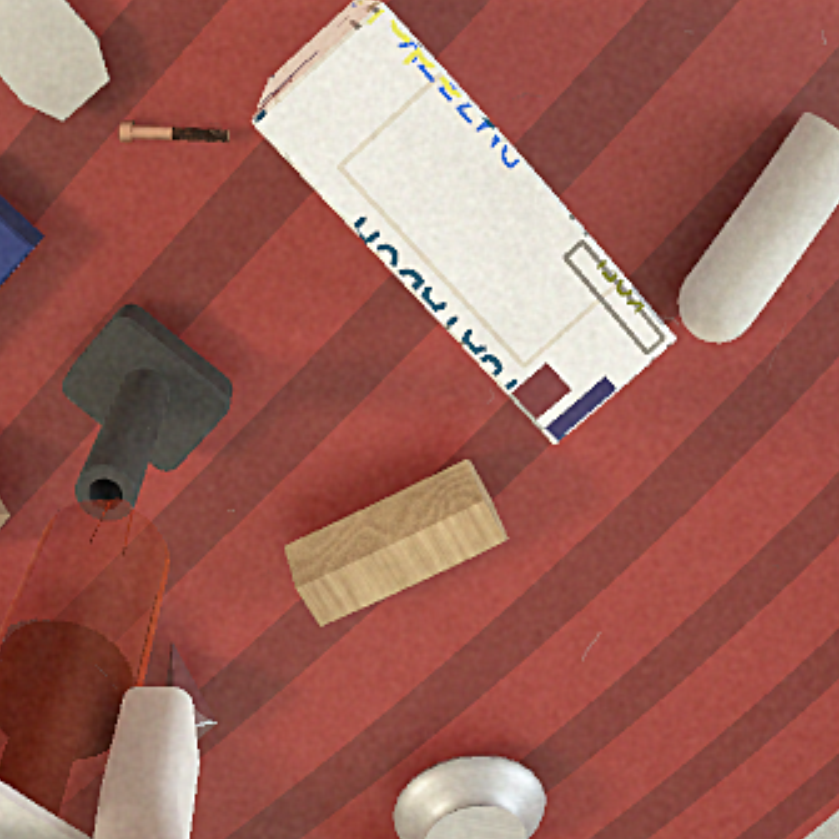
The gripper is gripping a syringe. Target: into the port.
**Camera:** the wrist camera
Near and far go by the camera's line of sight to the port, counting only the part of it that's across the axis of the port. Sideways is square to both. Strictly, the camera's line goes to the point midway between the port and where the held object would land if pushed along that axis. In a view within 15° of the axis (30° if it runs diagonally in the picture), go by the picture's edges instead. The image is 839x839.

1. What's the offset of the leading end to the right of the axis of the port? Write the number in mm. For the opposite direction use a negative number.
3.0

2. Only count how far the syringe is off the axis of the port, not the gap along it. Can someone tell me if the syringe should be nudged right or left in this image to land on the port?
It should be nudged left.

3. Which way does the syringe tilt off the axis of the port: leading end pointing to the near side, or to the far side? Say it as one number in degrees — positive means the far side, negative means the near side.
-1.2
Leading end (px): (119, 510)
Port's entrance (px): (105, 494)
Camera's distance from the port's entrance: 17.9 cm
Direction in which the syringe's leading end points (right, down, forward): [0.01, -0.24, 0.97]
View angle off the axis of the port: 28.7 degrees
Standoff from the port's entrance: 5.6 mm
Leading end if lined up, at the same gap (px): (99, 510)
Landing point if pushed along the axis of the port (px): (125, 494)
